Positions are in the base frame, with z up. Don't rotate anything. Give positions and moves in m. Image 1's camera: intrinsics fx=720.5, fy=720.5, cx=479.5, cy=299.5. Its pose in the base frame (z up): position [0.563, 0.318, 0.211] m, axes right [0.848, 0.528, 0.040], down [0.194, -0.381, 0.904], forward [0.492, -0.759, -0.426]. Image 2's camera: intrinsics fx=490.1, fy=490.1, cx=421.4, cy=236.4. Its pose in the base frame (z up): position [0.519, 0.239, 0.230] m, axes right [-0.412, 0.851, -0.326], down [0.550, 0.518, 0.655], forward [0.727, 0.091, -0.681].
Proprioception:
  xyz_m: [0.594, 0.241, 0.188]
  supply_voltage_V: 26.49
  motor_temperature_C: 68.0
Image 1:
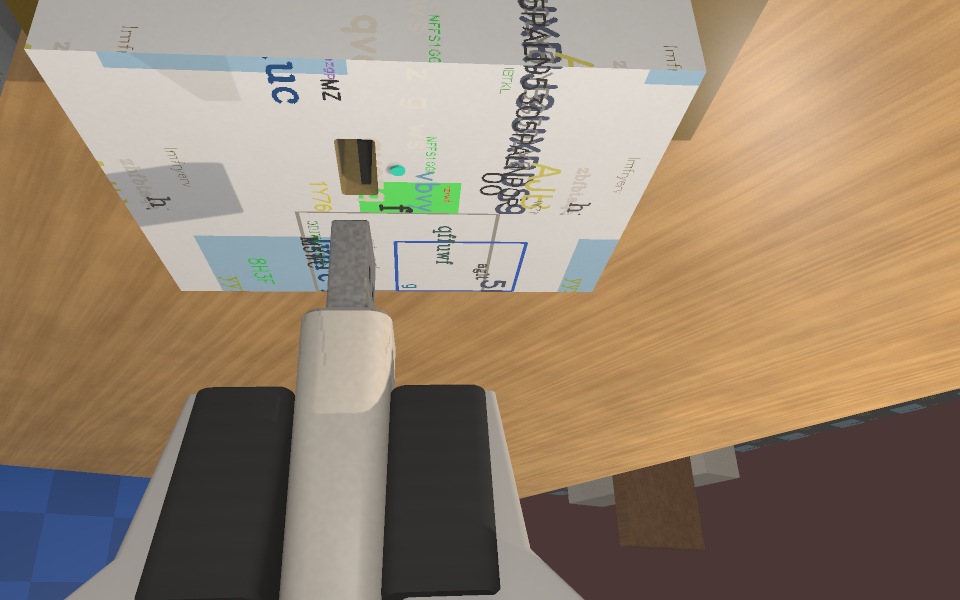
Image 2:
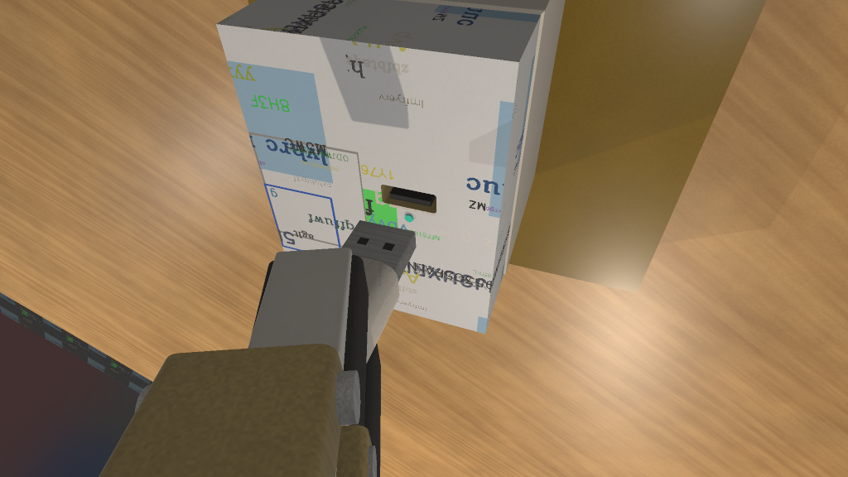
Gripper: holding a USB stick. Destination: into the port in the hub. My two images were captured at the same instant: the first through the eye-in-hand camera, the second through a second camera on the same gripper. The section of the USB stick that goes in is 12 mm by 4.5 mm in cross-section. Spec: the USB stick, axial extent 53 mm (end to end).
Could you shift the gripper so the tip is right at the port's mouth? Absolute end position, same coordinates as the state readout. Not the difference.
[0.594, 0.241, 0.177]

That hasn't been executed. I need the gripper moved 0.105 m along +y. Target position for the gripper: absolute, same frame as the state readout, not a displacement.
[0.594, 0.346, 0.188]
